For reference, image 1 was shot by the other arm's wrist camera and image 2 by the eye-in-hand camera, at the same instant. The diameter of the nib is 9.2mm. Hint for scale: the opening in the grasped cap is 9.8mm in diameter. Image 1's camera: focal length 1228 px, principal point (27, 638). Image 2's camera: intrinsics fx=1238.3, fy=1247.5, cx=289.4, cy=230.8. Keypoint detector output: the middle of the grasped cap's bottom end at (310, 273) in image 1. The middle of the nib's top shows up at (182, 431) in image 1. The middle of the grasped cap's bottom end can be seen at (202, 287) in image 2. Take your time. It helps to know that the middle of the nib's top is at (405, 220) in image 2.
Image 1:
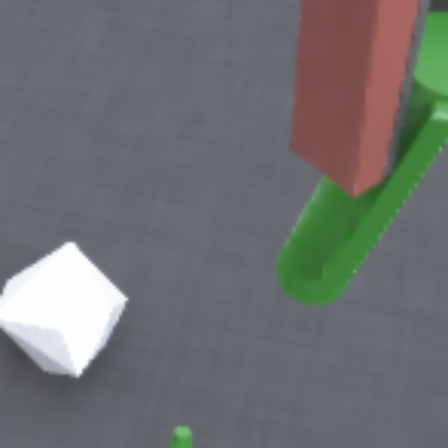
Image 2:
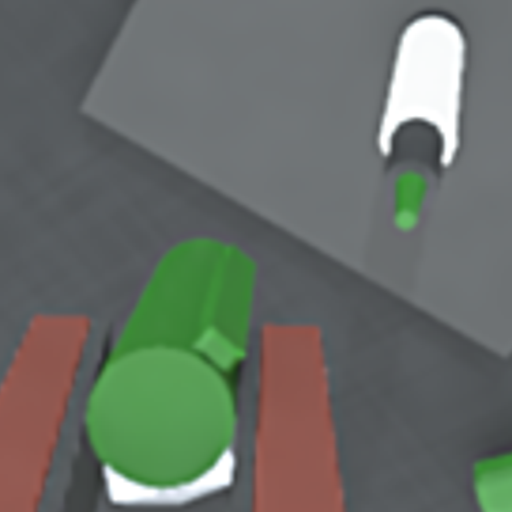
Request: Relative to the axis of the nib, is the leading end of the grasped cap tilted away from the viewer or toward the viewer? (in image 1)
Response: Away
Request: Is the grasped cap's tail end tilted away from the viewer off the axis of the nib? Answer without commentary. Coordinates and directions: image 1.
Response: No
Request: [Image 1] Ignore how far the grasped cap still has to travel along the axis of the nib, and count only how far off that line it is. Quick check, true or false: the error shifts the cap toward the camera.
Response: False
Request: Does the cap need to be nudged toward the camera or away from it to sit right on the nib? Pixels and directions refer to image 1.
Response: Toward it
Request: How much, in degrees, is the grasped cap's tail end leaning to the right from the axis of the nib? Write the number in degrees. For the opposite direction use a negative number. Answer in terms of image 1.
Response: 10
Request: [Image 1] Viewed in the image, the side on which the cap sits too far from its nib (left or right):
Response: Right
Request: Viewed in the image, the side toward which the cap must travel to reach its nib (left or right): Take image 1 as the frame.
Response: Left
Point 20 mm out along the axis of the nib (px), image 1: (198, 343)
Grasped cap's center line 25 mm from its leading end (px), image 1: (367, 182)
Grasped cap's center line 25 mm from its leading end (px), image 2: (186, 338)
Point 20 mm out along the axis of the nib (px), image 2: (394, 296)
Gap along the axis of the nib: 23.5 mm
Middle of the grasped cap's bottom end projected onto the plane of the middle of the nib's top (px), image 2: (238, 200)
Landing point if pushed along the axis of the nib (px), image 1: (283, 378)
